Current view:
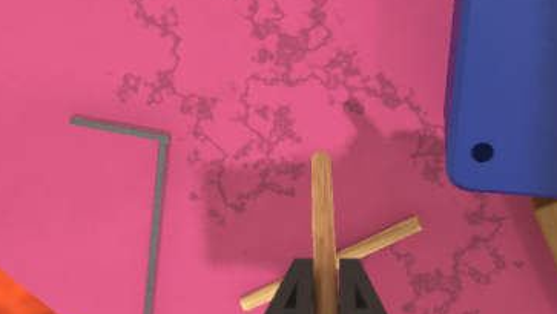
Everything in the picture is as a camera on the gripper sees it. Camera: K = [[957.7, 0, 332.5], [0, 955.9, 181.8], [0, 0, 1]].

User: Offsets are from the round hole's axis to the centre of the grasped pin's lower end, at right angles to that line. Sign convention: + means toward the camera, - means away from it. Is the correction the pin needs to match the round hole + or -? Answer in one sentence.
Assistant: The correction is -.
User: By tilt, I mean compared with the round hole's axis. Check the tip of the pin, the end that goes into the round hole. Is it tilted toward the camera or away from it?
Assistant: Toward the camera
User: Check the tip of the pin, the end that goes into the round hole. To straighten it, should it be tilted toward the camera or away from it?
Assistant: Away from it
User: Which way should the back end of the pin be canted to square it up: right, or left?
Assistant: It should be canted left.
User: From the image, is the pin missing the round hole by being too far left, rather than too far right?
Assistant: Yes
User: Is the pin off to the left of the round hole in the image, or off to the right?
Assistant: It's off to the left.
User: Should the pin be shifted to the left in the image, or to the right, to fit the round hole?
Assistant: It should be shifted to the right.
